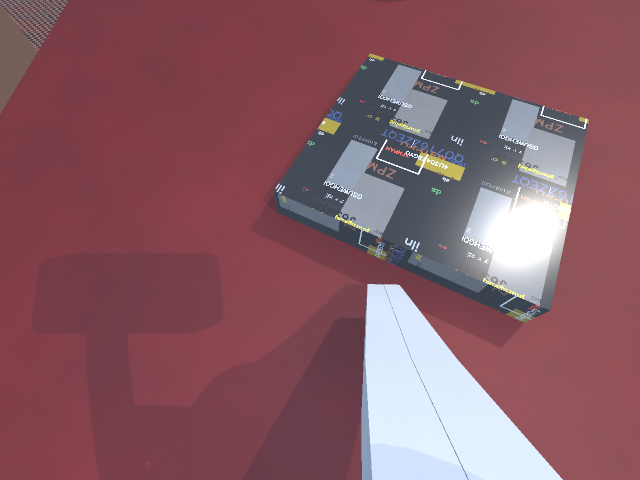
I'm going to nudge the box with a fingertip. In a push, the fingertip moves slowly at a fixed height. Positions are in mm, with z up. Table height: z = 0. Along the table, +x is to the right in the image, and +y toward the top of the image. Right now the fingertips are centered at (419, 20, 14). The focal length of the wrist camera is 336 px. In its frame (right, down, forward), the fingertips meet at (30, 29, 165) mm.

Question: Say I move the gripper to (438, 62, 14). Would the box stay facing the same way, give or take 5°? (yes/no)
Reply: yes

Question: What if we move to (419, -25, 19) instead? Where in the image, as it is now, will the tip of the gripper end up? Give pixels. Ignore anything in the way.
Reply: (392, 401)

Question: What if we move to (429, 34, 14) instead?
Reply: (398, 272)

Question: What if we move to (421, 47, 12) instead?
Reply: (380, 251)
